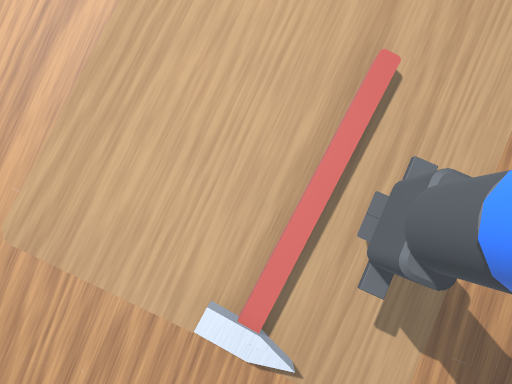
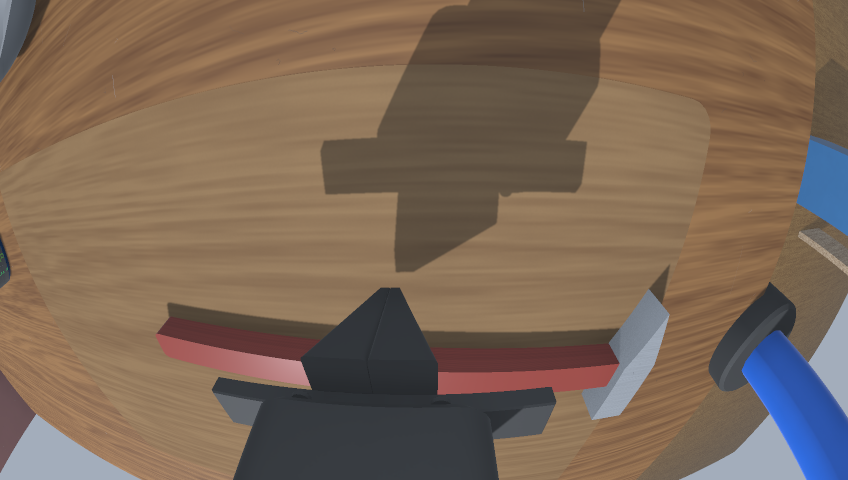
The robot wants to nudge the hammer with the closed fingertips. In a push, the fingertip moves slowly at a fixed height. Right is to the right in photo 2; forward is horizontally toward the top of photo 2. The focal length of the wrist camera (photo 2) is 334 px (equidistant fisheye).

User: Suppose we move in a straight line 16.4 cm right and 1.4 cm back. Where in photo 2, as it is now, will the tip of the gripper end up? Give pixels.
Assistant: (704, 304)

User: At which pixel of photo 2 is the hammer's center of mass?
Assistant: (588, 372)

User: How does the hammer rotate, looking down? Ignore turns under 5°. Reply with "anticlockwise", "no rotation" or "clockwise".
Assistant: clockwise

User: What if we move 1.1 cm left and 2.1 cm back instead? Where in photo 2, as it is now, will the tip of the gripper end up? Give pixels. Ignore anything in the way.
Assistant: (369, 335)

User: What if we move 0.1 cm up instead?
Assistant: (391, 298)
